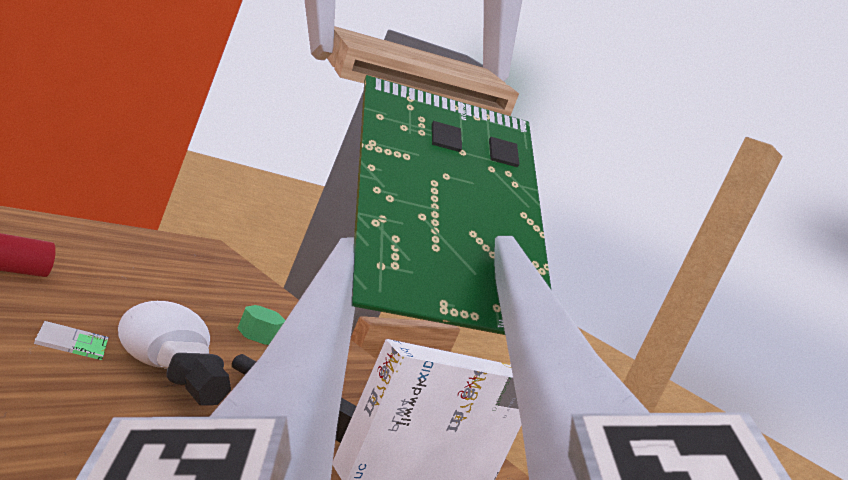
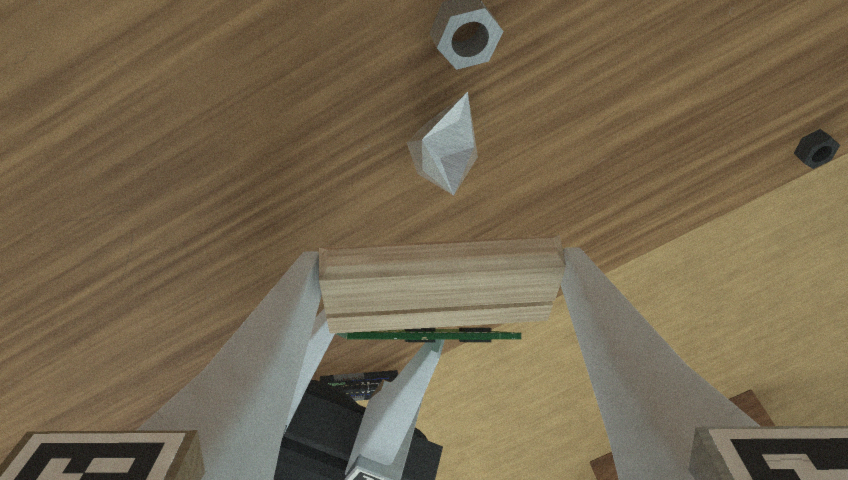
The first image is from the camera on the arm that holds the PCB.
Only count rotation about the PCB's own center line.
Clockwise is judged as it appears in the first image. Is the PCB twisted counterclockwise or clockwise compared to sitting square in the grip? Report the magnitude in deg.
22 deg clockwise
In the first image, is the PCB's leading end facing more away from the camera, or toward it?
Away
